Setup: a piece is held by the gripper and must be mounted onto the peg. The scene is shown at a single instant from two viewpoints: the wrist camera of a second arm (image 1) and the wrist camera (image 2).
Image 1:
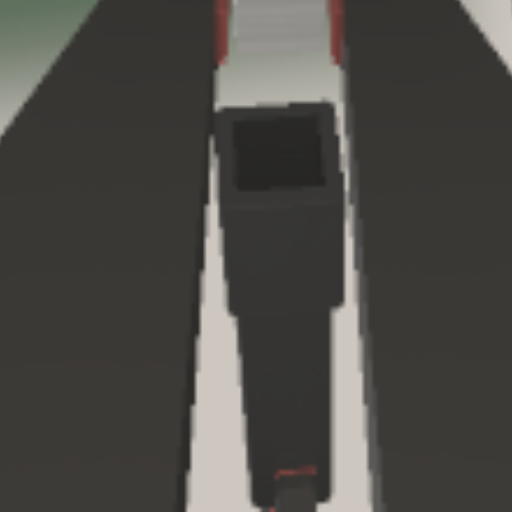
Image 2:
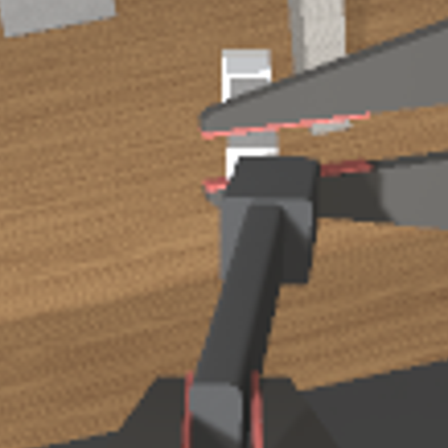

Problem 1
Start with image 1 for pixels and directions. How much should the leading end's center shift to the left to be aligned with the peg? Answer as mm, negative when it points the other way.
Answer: 0
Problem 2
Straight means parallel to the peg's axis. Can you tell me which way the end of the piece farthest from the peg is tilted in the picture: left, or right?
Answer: Right
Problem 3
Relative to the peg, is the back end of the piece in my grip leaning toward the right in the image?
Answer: Yes
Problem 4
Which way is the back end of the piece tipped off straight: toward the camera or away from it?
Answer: The back end is tipped away from the camera.
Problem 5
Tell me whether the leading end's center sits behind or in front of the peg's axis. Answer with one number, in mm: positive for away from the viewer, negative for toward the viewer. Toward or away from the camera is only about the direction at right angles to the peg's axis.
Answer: -4
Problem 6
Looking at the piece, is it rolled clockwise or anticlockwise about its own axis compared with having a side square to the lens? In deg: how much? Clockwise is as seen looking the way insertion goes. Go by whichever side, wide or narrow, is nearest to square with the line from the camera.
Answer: clockwise, 2 deg
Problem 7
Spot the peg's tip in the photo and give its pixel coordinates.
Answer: (277, 24)
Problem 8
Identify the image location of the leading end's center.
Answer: (278, 152)
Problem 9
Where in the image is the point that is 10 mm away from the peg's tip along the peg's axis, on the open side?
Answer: (276, 92)
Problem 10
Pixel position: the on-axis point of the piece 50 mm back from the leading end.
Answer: (286, 378)
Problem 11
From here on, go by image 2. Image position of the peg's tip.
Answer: (252, 171)
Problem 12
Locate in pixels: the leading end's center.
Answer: (277, 196)
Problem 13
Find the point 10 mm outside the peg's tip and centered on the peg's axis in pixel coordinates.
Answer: (253, 187)
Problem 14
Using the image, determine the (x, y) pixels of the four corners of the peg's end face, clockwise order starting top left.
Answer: (227, 147), (278, 146), (277, 196), (227, 196)
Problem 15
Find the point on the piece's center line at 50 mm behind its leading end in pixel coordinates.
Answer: (245, 316)
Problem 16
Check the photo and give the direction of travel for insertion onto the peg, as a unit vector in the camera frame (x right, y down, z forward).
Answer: [0.02, -0.42, 0.91]
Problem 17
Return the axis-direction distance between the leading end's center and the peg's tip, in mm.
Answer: 15 mm
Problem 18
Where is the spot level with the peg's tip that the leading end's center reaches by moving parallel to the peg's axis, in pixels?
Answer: (274, 171)
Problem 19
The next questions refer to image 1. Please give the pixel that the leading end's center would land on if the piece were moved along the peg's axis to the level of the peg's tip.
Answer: (280, 48)
